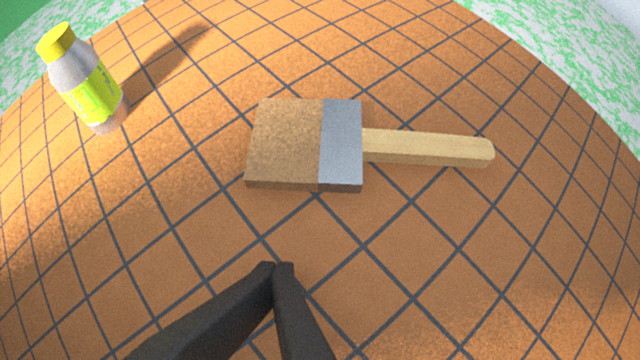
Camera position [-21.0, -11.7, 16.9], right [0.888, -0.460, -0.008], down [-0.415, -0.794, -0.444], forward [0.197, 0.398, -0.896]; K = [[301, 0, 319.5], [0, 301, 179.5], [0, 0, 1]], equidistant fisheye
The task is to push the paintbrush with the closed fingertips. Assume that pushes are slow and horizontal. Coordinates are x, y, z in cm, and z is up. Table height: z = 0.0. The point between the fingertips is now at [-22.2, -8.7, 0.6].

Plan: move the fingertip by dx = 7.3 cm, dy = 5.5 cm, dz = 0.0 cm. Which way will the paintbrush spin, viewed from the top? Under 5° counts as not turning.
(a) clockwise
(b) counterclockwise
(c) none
c
